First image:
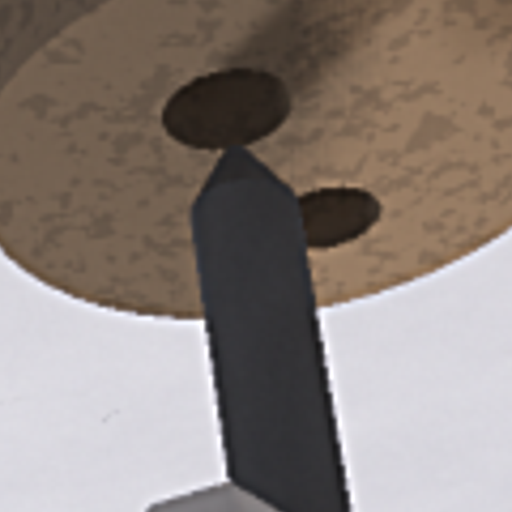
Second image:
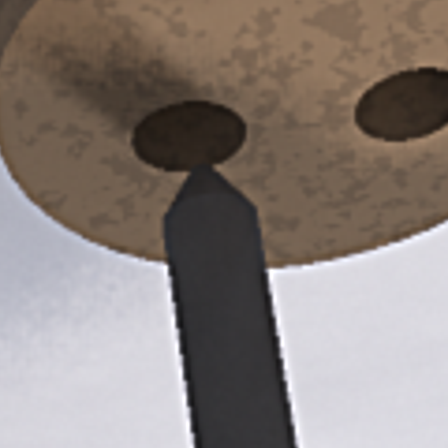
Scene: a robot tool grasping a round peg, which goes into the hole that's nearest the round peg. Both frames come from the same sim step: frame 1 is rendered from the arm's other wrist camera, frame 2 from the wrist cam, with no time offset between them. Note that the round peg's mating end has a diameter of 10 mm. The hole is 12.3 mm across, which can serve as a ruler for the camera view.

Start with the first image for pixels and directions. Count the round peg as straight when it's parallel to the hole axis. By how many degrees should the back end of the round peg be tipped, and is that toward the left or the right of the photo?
2°, toward the right.

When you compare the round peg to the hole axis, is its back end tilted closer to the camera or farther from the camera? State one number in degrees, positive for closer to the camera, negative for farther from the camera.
-1

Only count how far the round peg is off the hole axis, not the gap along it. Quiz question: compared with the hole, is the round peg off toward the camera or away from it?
Away from it

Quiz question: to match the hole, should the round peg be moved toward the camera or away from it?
Toward it
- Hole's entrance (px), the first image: (227, 111)
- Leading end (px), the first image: (234, 151)
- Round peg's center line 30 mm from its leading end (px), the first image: (282, 453)
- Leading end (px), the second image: (201, 169)
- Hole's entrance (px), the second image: (189, 137)
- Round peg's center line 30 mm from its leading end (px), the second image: (243, 434)
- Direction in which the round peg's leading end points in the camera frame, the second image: [-0.15, -0.93, 0.32]
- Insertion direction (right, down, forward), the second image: [-0.14, -0.92, 0.36]
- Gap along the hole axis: 3.8 mm
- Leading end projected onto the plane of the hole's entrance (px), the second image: (197, 139)
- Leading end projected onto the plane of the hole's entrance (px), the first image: (227, 117)

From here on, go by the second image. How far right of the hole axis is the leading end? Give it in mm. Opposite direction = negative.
0.8

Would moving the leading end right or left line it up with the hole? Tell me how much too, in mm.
Left, 0.8 mm

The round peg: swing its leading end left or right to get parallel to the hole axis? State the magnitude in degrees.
Right, 1°

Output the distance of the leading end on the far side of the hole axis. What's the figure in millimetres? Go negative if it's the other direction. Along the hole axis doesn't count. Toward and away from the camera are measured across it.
0.4
